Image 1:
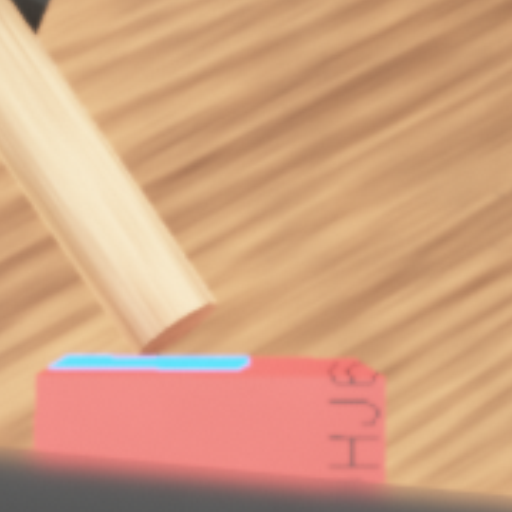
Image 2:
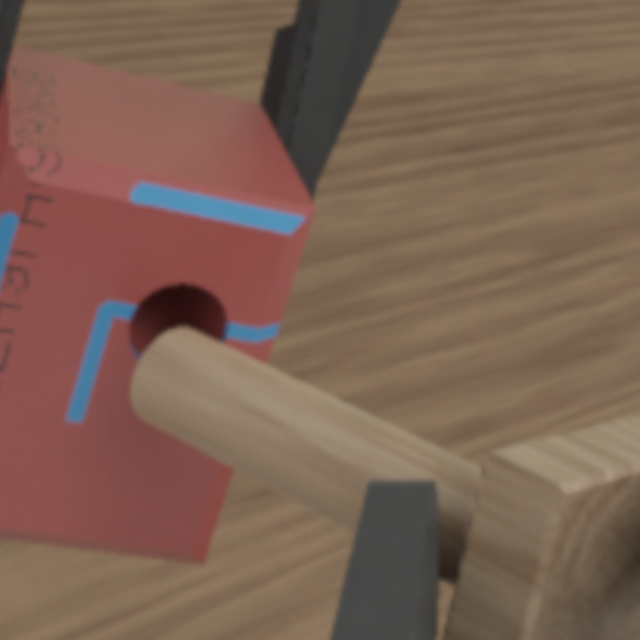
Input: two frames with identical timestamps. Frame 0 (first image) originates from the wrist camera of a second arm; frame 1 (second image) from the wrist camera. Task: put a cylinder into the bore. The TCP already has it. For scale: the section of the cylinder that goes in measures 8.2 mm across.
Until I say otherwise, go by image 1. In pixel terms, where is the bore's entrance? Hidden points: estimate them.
(165, 392)
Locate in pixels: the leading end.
(177, 331)
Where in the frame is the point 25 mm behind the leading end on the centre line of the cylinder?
(7, 82)
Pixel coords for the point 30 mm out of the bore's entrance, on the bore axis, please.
(169, 45)
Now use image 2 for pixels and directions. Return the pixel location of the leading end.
(170, 375)
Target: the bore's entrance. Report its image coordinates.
(178, 329)
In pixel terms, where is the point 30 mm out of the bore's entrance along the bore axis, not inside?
(222, 504)
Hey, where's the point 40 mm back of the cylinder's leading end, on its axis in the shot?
(560, 574)
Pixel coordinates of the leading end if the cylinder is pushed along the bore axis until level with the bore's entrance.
(163, 346)
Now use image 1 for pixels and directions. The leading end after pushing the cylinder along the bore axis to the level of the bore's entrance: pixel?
(176, 398)
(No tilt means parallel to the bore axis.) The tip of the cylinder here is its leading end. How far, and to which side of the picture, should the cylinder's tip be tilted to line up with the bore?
35° to the left
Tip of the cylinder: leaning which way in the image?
Right
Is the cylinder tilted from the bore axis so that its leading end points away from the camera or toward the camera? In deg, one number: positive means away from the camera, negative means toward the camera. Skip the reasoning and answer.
5
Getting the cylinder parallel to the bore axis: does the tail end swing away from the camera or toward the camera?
Away
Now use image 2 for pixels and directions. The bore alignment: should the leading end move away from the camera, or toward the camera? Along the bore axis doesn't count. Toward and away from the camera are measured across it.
Toward
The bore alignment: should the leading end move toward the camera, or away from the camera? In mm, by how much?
Toward, 1.2 mm
